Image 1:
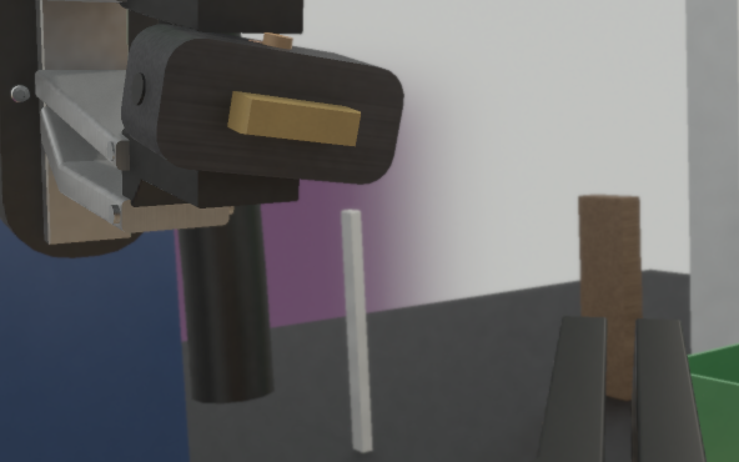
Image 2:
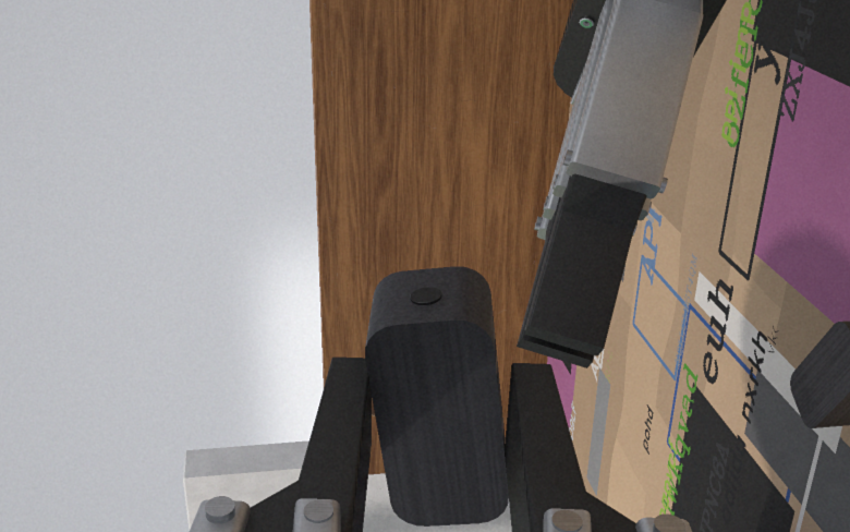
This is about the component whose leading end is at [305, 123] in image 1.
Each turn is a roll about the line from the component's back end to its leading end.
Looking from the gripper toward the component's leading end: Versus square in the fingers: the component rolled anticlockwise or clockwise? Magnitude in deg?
anticlockwise, 8°
